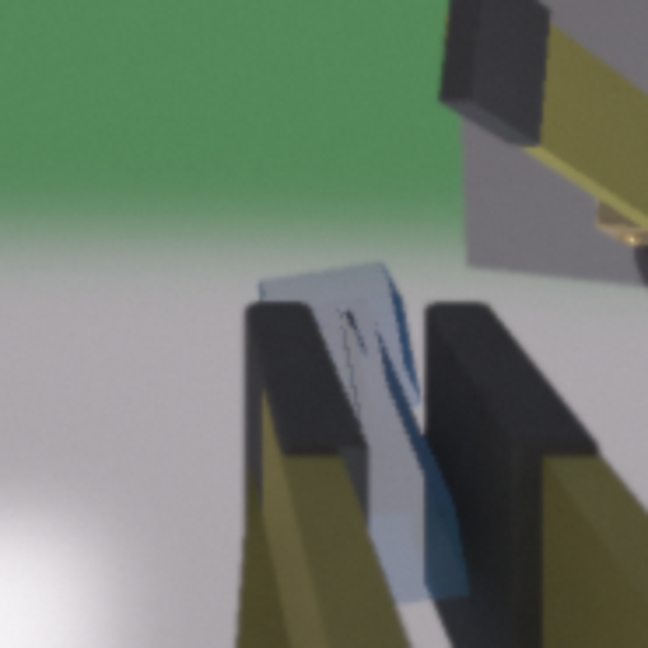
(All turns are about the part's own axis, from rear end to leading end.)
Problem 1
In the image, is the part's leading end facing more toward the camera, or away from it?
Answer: away

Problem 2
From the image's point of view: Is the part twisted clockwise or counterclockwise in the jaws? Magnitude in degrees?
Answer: counterclockwise, 10°

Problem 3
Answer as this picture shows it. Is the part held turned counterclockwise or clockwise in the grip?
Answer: counterclockwise

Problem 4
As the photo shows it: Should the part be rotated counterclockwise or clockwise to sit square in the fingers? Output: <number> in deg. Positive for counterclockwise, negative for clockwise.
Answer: -10
